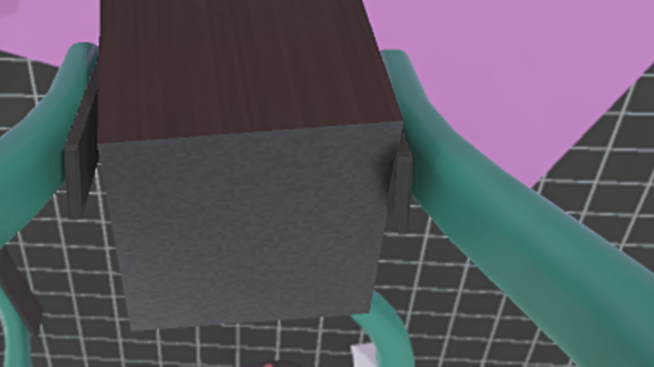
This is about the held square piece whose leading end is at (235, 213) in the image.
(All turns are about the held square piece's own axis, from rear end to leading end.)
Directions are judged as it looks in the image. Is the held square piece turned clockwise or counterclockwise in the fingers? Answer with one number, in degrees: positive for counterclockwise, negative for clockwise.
7
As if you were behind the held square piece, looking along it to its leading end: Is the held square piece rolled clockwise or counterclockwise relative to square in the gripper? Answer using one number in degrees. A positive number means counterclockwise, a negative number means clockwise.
7
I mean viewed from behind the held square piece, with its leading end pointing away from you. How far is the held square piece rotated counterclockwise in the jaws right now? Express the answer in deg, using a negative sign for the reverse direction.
7
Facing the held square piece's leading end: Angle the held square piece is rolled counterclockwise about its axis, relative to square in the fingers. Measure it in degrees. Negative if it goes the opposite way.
-7
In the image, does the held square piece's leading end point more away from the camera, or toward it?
Away
